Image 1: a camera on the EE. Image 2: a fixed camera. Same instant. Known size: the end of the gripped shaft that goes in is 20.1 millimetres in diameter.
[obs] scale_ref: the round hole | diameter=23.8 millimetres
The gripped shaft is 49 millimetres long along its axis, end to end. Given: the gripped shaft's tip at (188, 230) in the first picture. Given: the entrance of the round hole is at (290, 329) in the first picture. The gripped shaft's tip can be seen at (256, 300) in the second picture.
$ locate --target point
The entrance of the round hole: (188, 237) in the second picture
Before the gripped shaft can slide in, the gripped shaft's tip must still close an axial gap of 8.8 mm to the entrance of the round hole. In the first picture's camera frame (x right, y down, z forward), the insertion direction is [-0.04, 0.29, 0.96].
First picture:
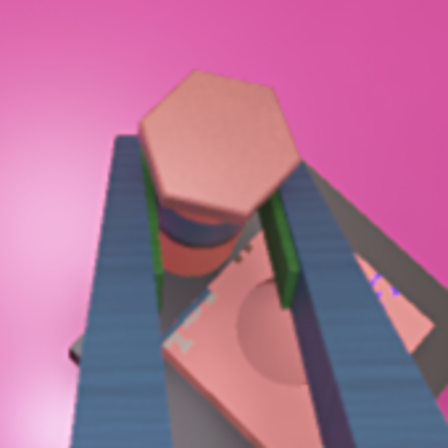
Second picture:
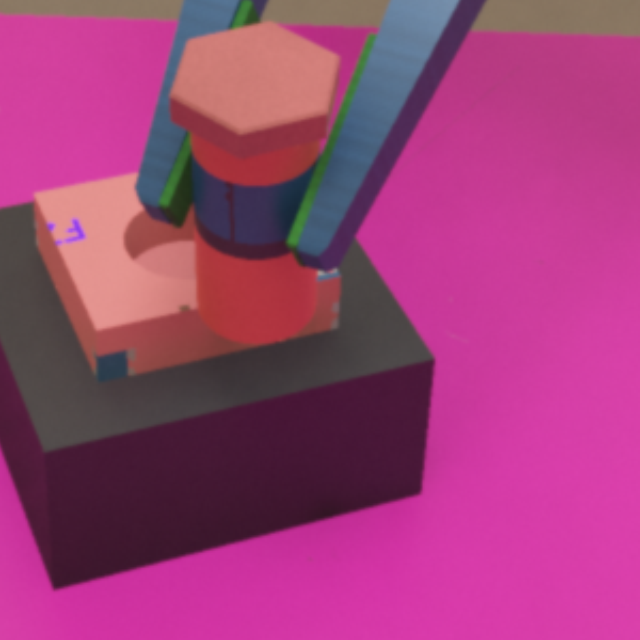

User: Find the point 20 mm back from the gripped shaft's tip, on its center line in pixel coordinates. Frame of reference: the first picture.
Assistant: (199, 198)
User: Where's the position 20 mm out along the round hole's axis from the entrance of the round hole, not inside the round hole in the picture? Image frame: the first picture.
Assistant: (314, 318)
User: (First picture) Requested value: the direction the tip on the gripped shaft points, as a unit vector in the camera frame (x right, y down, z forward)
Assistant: [-0.02, 0.38, 0.92]
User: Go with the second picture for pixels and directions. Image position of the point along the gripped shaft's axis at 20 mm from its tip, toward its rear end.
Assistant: (256, 212)
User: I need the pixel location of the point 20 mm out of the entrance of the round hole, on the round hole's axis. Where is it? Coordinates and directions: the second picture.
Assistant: (188, 148)
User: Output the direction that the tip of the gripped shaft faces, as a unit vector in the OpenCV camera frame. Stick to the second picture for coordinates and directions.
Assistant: [-0.01, 0.73, 0.68]
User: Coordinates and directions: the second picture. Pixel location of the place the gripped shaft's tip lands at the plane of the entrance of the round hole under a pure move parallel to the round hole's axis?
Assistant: (255, 339)
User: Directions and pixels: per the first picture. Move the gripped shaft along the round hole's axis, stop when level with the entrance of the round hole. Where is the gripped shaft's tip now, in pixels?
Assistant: (183, 238)
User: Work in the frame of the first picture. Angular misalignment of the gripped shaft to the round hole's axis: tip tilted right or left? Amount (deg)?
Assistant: 1° right
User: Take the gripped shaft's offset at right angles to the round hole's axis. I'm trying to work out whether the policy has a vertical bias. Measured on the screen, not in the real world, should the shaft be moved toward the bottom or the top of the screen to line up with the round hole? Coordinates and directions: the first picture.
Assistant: Bottom
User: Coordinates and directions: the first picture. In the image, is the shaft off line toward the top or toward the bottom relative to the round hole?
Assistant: Toward the top
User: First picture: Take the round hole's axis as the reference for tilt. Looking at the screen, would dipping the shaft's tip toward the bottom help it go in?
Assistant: No
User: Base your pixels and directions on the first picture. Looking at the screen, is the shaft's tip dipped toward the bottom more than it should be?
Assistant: Yes
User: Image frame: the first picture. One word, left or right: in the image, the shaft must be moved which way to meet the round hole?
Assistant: right
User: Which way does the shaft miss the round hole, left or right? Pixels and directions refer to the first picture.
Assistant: left
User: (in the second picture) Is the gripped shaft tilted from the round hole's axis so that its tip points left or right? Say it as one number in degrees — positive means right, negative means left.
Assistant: 1
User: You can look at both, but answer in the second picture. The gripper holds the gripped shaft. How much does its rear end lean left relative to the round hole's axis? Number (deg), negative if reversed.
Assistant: 1
